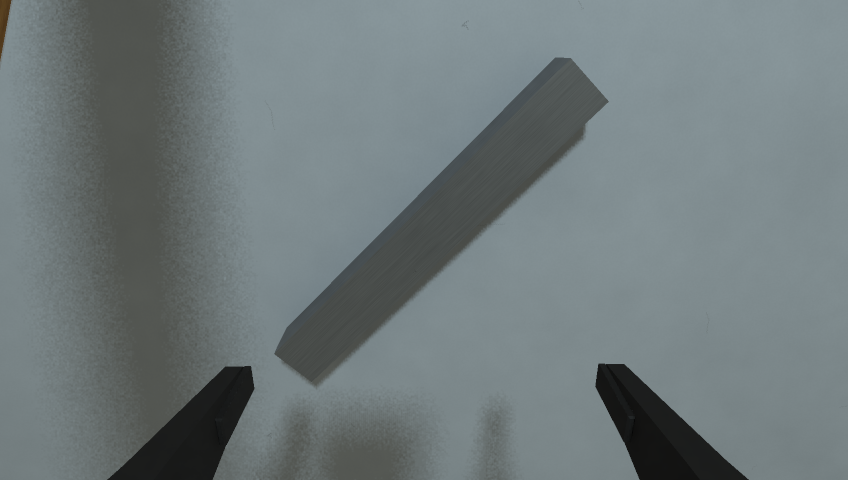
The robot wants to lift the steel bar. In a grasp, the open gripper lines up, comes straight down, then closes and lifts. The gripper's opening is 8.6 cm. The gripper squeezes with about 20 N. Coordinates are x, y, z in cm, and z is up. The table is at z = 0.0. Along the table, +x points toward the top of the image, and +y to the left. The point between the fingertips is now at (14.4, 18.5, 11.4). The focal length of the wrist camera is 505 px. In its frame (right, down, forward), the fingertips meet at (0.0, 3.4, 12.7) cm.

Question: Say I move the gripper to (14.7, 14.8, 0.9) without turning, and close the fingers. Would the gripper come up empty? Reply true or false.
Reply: true

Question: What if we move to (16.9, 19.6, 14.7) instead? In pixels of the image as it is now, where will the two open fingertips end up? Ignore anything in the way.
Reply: (112, 374) and (614, 371)

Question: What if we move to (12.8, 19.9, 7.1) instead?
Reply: (258, 341) and (509, 339)
